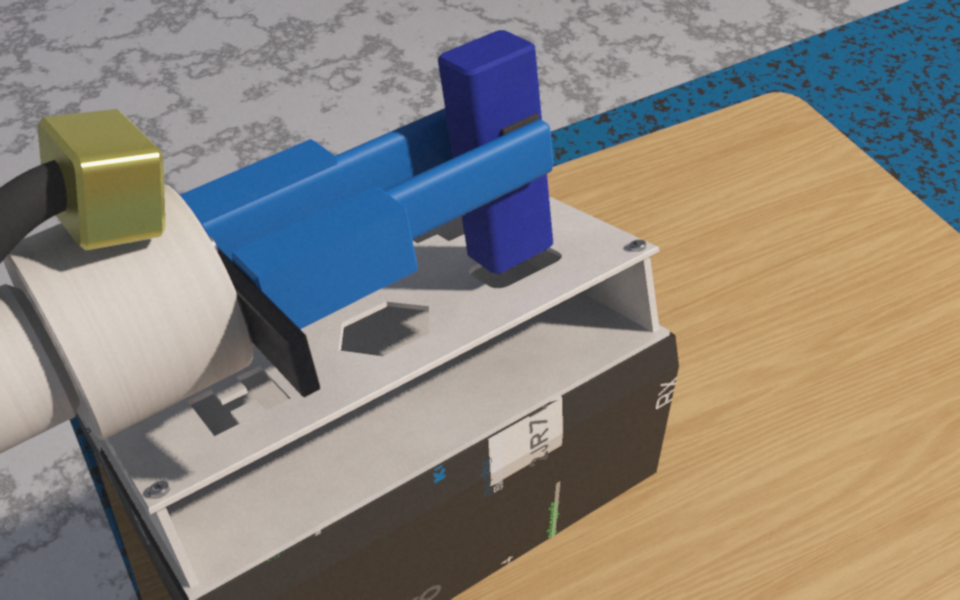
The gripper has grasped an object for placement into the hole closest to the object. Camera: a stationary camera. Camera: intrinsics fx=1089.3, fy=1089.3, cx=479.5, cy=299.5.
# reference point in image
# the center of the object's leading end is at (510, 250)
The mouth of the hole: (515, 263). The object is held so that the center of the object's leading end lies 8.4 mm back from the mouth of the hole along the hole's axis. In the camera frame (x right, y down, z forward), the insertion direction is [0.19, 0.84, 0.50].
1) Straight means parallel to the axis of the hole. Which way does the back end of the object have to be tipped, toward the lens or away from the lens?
Away from the lens
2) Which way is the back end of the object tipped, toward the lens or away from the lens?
Toward the lens
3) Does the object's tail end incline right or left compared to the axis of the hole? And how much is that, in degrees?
3.6 degrees right
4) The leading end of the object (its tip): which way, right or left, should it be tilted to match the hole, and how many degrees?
Right, 3.6°
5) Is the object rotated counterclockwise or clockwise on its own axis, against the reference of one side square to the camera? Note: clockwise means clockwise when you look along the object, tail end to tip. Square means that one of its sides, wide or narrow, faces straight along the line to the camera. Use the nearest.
counterclockwise
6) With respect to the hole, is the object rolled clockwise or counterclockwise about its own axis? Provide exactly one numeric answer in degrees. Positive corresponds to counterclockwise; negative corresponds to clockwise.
1.8
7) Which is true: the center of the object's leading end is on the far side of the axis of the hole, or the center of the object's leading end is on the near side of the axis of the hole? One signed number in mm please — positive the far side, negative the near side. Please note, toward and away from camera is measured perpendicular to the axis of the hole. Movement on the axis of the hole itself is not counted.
-4.5
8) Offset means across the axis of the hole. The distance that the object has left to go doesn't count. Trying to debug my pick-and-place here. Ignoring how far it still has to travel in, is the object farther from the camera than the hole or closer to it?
Closer
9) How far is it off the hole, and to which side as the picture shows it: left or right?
0.7 mm to the left
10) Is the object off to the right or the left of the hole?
It's off to the left.
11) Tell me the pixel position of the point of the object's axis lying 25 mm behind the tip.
(503, 194)
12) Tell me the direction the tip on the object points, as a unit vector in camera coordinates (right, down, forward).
[0.12, 0.79, 0.61]
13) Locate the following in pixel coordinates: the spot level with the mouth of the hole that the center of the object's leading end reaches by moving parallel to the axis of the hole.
(514, 269)
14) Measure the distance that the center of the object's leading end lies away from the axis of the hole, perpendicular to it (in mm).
4.6
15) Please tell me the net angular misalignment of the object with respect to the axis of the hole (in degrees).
8.0
